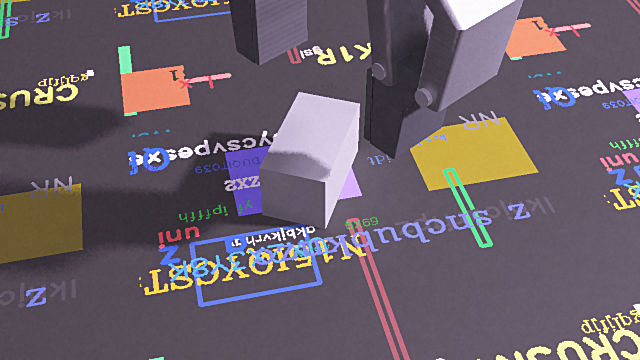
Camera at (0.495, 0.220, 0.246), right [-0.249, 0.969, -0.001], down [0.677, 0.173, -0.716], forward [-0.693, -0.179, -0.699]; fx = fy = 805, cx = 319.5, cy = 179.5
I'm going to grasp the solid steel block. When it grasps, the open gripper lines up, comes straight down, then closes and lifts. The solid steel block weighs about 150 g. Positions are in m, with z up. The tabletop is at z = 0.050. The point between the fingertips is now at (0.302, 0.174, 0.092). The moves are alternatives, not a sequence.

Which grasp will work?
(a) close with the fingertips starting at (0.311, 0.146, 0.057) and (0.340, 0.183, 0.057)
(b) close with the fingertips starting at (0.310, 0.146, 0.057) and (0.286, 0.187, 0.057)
(b)

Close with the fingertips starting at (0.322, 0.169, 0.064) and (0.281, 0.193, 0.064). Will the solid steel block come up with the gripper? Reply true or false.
false

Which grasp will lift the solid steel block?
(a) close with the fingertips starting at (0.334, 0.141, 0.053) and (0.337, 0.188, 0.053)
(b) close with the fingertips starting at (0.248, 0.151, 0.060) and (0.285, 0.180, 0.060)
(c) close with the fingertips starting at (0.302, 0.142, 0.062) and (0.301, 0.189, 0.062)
(c)
